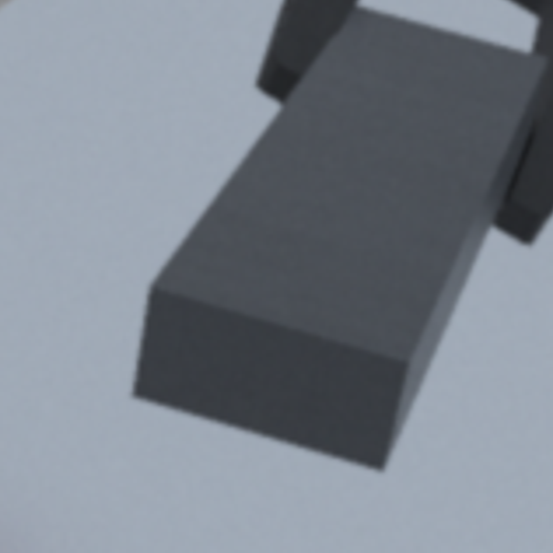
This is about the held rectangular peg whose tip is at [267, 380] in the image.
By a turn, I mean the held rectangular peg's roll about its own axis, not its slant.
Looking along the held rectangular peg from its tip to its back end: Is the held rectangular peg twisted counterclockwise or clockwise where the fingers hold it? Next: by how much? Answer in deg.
counterclockwise, 17°
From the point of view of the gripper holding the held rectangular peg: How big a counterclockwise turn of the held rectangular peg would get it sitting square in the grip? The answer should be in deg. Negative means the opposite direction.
17
